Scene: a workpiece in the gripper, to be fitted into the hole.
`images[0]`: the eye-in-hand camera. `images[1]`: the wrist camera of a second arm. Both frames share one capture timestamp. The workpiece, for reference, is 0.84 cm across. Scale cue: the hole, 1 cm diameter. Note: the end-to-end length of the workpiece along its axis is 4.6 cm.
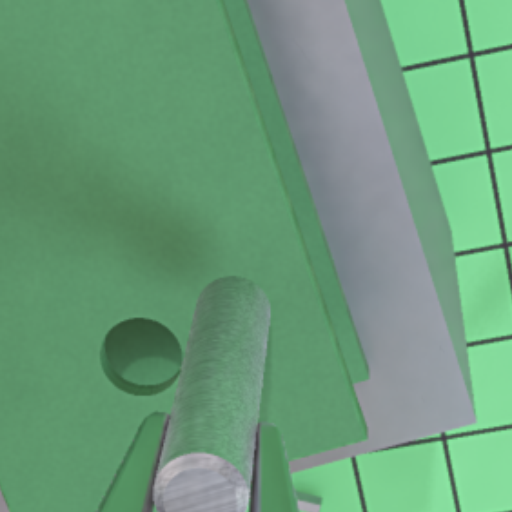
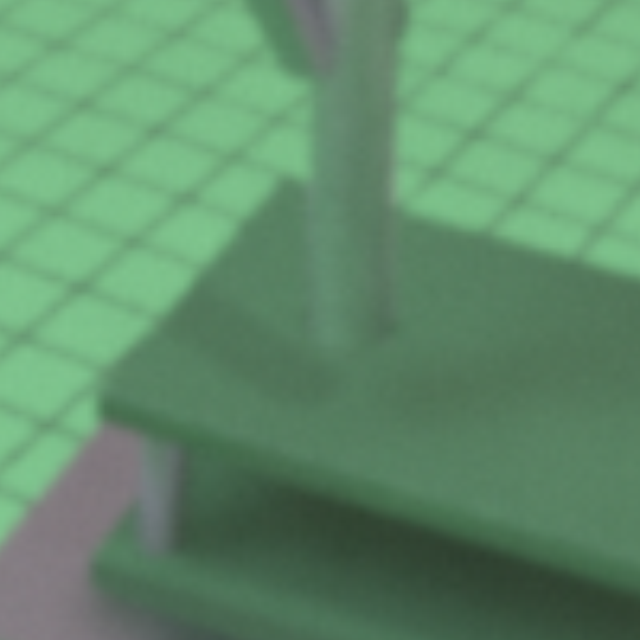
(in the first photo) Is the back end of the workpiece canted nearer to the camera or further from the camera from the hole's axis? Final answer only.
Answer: further

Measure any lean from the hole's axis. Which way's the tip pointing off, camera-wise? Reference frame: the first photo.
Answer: Toward the camera.

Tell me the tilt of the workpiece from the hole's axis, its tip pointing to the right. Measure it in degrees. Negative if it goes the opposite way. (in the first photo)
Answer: -2

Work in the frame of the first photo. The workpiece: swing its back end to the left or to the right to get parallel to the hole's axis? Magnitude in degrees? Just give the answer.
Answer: 2° left

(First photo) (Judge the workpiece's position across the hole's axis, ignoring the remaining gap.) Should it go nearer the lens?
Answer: No

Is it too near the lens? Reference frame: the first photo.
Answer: Yes
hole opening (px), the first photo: (141, 357)
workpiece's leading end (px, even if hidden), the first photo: (233, 308)
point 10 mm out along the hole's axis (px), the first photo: (129, 387)
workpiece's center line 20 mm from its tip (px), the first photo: (221, 380)
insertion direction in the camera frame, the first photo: [0.11, -0.34, 0.94]
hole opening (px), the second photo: (350, 321)
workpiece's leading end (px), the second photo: (349, 335)
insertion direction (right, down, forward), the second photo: [-0.08, 0.93, 0.36]
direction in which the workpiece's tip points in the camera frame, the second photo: [-0.03, 0.94, 0.35]
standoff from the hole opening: 8.9 mm
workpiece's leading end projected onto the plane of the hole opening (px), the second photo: (343, 410)
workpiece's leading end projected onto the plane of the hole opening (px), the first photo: (240, 284)

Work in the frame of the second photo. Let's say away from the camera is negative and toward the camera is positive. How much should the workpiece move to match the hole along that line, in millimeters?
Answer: -15.2 mm

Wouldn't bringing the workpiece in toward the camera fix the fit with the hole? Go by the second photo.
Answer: No

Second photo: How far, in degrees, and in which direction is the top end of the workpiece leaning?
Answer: 3° to the left

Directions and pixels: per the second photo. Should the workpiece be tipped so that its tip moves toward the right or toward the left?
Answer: Its tip should move toward the left.
